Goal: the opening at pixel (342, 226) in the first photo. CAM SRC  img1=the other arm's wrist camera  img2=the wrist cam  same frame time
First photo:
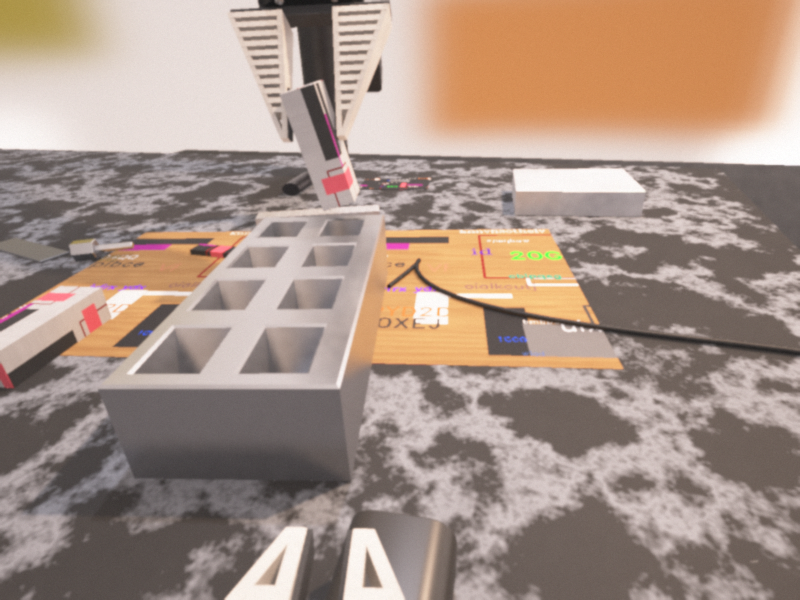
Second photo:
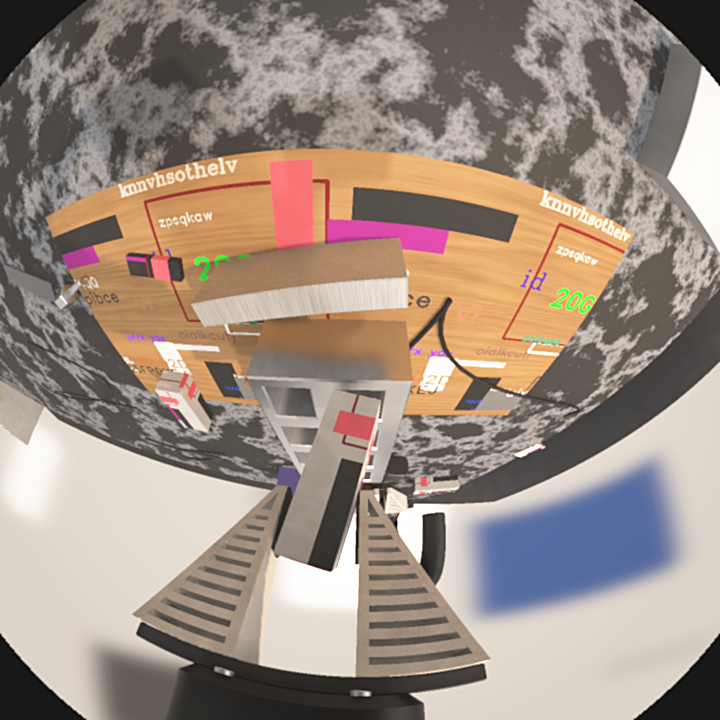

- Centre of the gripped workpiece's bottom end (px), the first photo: (342, 200)
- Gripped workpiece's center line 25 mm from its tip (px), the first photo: (329, 164)
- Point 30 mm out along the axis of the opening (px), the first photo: (337, 181)
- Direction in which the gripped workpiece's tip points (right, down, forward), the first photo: [0.28, 0.85, 0.44]
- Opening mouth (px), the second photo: (360, 407)
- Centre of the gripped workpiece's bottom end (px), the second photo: (357, 409)
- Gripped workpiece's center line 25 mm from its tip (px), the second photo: (342, 456)
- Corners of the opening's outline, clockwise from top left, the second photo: (336, 390), (385, 391), (380, 420), (339, 419)
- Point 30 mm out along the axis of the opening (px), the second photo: (359, 457)
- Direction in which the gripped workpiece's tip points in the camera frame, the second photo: [0.26, -0.75, 0.61]
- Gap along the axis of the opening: 12.3 mm
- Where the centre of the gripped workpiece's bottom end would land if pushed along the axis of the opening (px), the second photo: (357, 388)
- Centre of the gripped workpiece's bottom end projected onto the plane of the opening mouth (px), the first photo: (343, 218)
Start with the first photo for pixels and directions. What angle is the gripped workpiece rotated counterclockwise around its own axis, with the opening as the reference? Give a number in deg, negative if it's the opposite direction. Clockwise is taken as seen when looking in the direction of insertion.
1
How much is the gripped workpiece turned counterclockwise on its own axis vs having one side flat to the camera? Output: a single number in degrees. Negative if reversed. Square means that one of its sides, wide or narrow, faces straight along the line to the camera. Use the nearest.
-13
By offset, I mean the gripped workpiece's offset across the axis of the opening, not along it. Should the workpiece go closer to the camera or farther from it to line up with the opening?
Closer
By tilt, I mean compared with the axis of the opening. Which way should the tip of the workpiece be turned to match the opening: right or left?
Left
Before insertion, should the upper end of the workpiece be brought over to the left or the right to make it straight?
right
